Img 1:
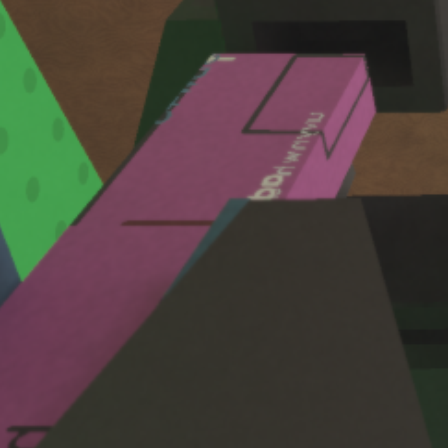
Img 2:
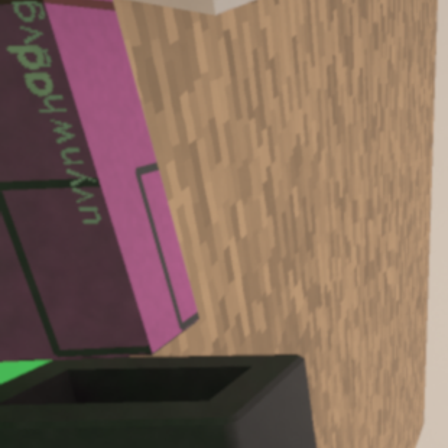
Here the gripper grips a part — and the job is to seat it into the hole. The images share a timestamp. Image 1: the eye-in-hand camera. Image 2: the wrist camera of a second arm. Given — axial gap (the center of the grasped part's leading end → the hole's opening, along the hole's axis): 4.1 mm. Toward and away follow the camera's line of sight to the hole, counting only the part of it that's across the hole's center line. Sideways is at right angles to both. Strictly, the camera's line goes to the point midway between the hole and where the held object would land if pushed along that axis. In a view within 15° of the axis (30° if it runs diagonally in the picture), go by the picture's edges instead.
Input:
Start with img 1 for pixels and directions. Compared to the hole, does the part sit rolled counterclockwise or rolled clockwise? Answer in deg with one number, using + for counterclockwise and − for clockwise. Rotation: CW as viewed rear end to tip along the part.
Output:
0
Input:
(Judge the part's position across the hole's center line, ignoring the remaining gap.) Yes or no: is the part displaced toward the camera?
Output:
No
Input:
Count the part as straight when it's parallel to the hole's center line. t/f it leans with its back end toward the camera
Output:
false
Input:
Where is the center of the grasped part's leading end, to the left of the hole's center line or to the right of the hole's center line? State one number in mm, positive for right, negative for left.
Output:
-1.5
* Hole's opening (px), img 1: (334, 54)
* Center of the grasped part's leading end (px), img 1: (297, 81)
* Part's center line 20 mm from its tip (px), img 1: (211, 215)
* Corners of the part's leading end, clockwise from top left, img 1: (214, 52), (365, 52), (376, 109), (231, 109)
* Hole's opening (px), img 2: (133, 384)
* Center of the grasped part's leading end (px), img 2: (81, 342)
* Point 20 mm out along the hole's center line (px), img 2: (80, 139)
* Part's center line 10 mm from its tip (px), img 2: (38, 222)
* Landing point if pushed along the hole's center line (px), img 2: (92, 389)
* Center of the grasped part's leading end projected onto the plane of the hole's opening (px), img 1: (310, 63)
